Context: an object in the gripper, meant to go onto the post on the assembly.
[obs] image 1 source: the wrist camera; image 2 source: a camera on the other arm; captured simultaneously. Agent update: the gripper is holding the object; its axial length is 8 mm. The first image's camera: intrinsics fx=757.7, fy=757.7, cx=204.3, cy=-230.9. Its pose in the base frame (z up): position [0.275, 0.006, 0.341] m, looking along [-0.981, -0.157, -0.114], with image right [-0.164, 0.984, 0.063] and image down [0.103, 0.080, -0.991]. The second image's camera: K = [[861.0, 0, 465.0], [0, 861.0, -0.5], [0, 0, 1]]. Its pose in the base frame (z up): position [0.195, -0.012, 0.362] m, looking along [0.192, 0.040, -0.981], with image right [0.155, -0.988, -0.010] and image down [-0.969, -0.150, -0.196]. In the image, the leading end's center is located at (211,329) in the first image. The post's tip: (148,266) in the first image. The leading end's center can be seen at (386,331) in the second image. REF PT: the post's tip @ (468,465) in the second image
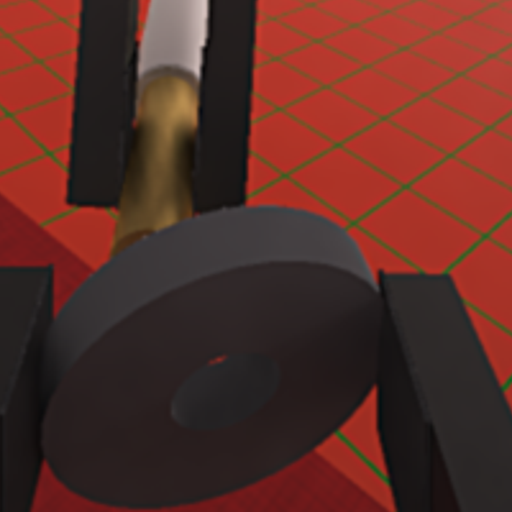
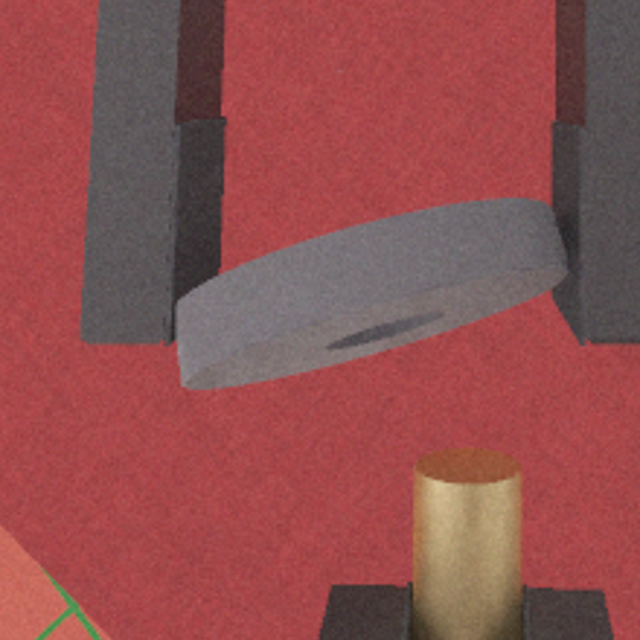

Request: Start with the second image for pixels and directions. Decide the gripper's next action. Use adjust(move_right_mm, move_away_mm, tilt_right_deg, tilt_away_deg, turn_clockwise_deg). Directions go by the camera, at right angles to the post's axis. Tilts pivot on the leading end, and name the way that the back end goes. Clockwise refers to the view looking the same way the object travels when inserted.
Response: adjust(10.9, 4.3, 16, -16, 0)

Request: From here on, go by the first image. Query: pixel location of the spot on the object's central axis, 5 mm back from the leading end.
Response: (220,366)

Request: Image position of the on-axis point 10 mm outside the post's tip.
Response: (141,315)

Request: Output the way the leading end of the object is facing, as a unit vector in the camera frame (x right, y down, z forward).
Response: [-0.25, -0.36, 0.90]

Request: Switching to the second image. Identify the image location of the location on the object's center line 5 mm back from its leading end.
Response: (376,291)

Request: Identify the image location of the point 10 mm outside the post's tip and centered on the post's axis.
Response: (469,382)

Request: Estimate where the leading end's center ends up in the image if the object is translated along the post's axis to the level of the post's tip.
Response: (381,477)

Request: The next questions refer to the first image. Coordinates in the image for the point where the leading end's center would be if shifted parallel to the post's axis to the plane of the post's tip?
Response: (212,245)

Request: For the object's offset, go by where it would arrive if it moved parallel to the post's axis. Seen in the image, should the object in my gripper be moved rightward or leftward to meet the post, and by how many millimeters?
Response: Leftward, 11 mm

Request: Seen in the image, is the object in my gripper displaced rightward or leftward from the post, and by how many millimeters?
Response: Rightward, 11 mm
